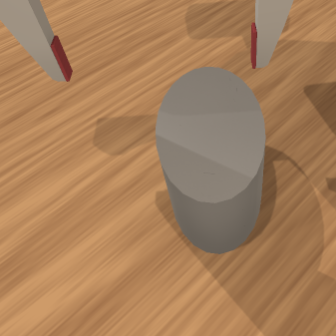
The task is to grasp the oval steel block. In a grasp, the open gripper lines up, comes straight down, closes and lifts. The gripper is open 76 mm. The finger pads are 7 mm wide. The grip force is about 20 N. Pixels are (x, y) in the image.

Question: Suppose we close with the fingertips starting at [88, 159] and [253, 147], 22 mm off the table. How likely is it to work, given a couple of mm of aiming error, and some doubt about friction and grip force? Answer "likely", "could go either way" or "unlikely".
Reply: unlikely
